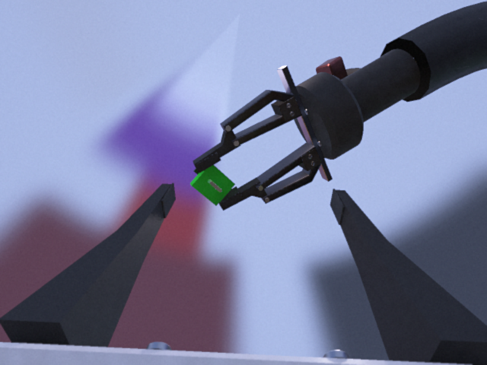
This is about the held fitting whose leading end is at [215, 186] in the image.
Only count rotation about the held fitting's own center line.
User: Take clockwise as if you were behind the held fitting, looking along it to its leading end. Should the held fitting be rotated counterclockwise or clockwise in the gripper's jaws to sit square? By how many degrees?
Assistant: 16° counterclockwise
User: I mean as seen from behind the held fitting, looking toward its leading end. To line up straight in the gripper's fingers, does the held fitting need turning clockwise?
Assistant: No
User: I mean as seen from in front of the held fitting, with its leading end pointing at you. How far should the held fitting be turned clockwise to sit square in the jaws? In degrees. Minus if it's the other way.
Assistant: 16
